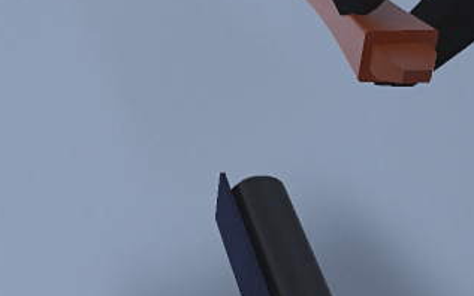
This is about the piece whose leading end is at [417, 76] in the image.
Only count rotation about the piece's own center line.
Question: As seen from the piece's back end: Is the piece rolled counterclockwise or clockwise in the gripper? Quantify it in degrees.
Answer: counterclockwise, 31 deg

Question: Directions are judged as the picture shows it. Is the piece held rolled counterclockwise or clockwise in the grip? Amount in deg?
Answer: clockwise, 31 deg
